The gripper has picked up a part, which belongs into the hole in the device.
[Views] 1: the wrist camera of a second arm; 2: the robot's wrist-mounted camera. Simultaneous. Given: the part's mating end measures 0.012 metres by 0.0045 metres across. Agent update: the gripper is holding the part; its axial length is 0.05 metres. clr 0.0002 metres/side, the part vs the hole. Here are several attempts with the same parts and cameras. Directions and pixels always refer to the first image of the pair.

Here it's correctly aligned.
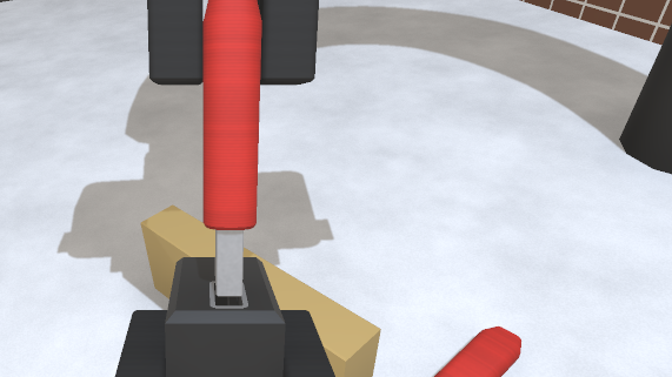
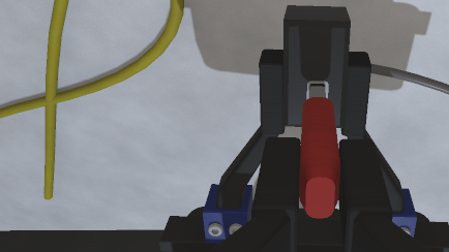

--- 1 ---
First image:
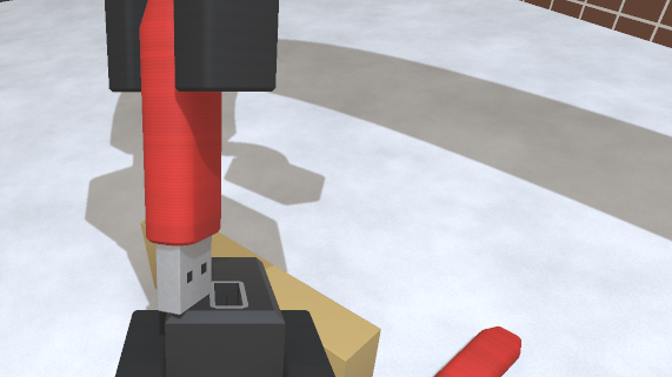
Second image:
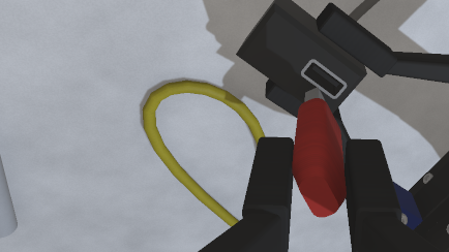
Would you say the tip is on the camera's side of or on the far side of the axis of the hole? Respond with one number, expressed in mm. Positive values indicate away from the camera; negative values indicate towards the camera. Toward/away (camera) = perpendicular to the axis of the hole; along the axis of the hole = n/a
-4
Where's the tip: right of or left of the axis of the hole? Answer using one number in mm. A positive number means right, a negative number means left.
-8
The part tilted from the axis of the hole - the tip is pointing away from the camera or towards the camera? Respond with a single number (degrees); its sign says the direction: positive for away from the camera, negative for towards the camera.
0

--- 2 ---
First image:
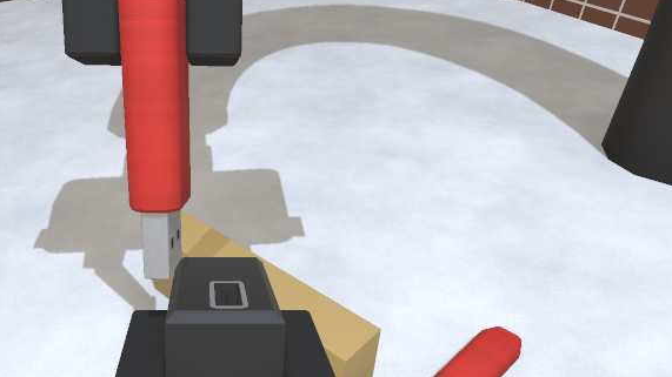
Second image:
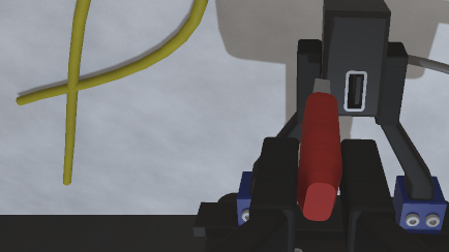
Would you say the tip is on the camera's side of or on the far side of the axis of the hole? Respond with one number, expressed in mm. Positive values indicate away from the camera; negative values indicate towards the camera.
0
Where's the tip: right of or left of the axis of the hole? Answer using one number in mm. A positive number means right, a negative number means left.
-12
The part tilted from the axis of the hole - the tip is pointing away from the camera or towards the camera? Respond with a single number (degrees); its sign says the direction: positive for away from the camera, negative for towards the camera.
3

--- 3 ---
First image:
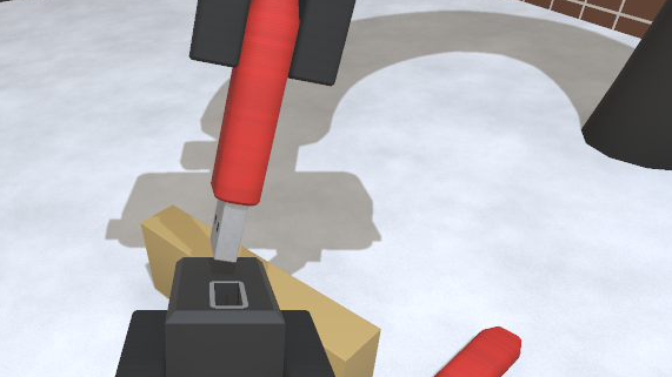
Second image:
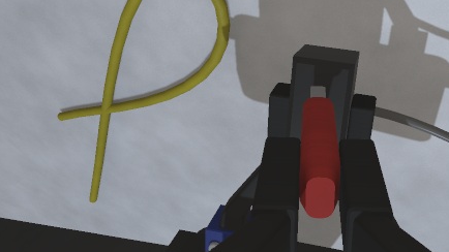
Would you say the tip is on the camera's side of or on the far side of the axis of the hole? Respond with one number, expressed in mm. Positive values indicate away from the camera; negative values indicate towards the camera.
13
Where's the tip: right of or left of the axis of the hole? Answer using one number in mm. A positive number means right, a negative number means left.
-1
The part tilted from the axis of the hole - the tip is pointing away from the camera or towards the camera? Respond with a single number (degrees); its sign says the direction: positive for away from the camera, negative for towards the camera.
4
